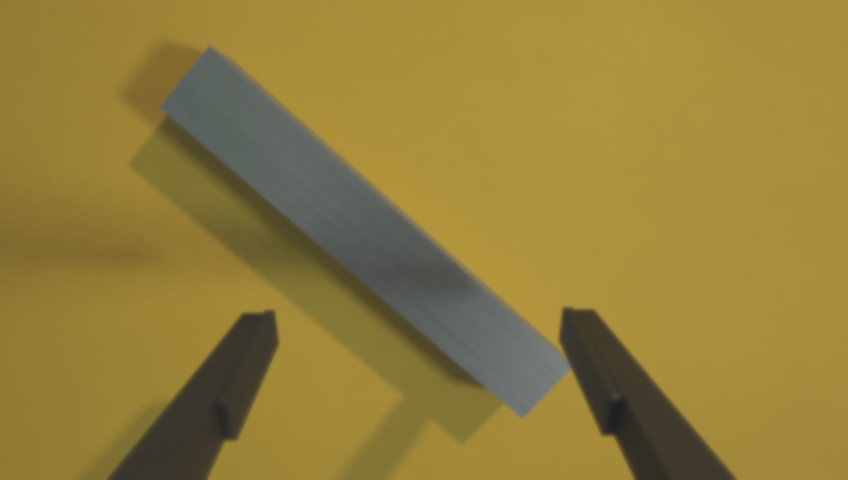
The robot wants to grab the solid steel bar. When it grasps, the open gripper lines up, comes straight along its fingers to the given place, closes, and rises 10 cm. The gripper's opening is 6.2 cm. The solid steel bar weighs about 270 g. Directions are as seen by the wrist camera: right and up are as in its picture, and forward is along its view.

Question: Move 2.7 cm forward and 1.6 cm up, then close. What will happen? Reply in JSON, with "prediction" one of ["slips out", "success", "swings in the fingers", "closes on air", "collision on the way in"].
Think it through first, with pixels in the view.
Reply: Open fingertips: (307, 250) and (534, 248)
Their height above the table: 0.5 cm
Way in: clear.
The fingers overlap it by 1.1 cm from their tips.
Width at the pads: 3.8 cm
Once gripped, the pads press on it about 10° from head-on.
Weight: about 270 g
Center of mass: (376, 238)
The pads can hold that.
Answer: {"prediction": "success"}

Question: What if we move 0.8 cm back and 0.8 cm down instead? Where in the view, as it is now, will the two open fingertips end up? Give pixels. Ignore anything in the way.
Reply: (265, 373) and (570, 370)
